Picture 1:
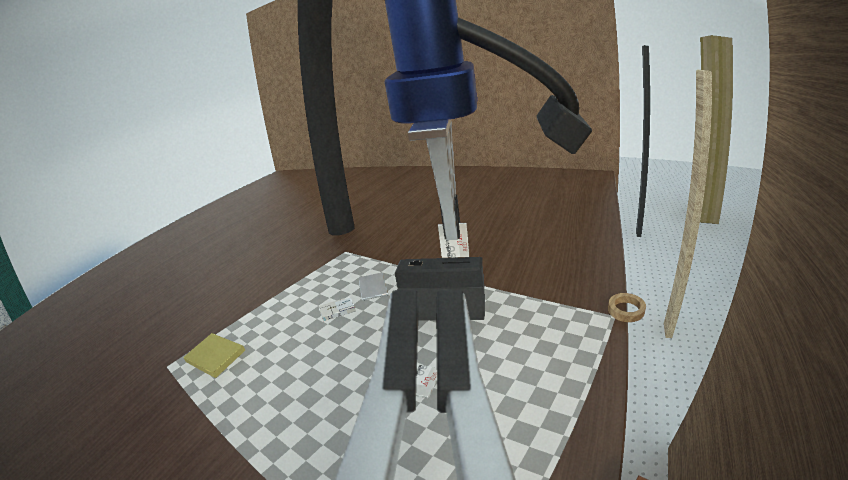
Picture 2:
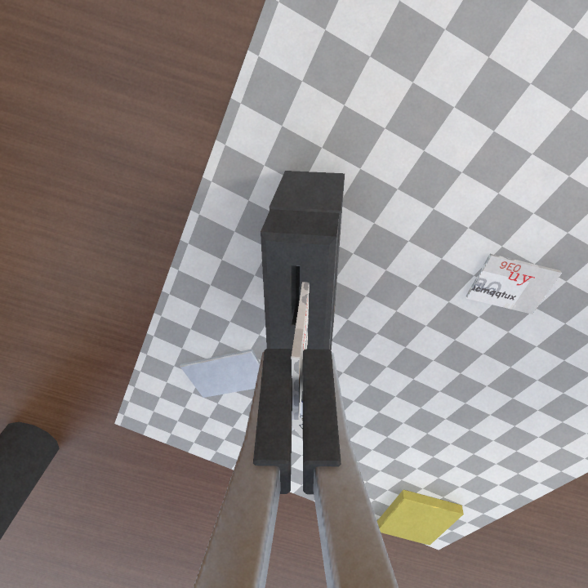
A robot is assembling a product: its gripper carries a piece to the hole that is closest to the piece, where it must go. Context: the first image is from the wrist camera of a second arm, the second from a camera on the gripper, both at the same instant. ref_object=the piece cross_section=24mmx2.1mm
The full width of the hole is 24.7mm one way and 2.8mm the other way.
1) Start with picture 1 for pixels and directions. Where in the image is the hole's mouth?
(456, 262)

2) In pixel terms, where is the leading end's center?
(455, 256)

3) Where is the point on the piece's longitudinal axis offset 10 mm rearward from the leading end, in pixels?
(454, 246)

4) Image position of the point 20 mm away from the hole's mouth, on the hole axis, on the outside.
(454, 242)

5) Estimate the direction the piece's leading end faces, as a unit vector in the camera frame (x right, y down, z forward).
[0.13, 0.88, 0.46]

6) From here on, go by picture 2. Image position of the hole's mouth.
(295, 297)

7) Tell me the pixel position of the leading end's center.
(305, 312)

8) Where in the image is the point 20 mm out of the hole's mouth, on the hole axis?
(286, 337)

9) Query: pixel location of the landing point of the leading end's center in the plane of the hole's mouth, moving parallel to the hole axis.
(307, 297)

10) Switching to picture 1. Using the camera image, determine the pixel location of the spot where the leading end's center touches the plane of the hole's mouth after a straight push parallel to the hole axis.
(456, 264)

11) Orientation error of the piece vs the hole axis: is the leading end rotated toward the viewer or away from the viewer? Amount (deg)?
2° away

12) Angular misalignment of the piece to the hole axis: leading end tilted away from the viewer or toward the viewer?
away

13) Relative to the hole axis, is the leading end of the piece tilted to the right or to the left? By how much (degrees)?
0°

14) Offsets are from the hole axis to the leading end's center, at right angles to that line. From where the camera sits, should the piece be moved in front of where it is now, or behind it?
behind

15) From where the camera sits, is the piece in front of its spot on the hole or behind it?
in front

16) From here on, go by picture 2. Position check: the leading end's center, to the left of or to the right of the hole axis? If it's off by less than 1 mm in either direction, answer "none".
right

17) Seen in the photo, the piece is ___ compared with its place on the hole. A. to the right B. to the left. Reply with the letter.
A
